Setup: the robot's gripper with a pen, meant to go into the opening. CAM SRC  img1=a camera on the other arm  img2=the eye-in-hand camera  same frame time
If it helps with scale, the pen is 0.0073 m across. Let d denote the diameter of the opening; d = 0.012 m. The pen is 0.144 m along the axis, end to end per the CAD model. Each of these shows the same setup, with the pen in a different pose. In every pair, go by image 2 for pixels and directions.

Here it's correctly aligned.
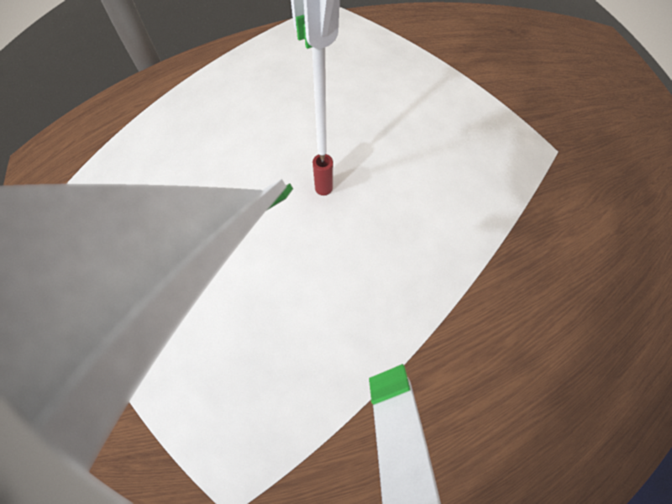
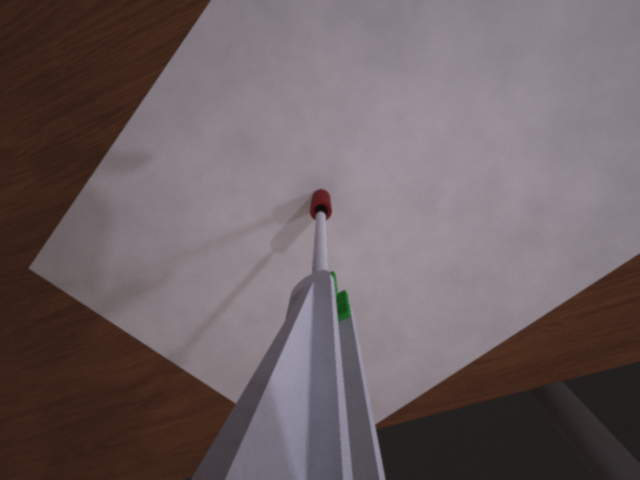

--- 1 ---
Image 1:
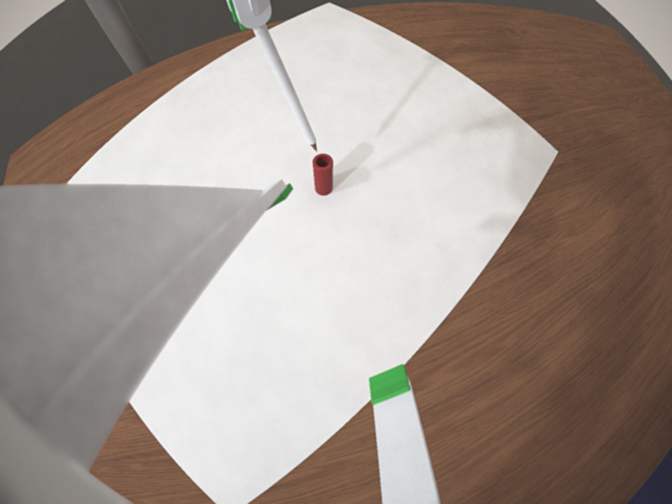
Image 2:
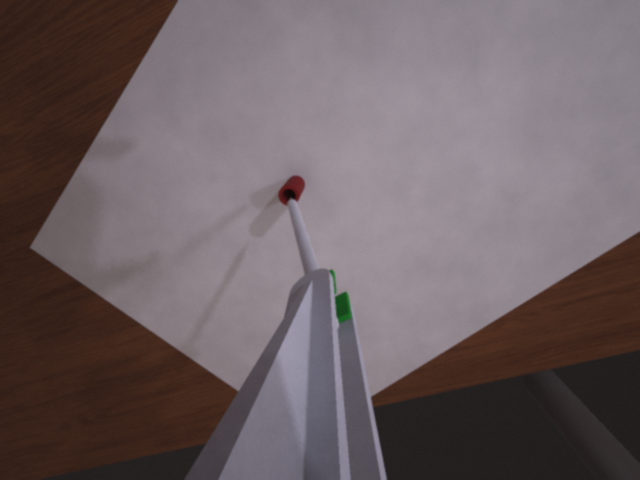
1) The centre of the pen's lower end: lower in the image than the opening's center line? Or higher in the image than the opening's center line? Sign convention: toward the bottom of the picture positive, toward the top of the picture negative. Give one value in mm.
-2.2

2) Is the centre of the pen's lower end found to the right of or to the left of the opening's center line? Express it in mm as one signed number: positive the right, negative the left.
4.1

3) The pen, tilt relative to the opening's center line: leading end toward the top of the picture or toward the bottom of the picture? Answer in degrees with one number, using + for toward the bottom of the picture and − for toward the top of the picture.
-3
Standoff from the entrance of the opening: 16.3 mm
